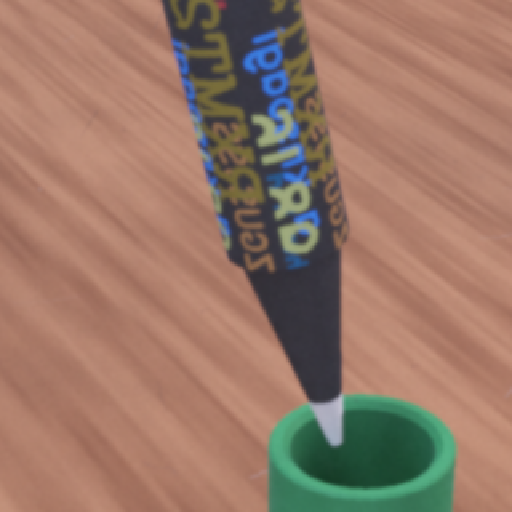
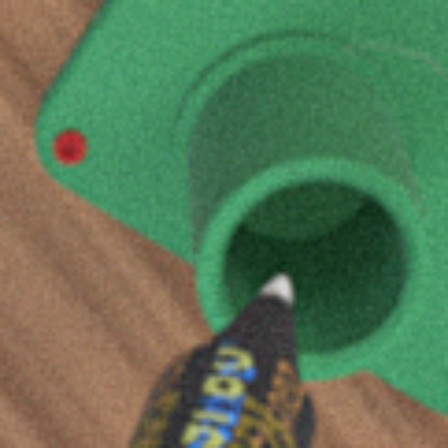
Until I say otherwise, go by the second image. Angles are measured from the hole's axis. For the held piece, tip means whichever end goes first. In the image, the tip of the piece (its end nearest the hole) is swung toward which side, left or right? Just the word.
right
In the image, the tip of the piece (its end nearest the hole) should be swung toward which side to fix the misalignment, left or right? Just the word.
left
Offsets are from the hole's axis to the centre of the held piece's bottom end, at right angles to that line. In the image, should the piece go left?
No
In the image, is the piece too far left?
Yes
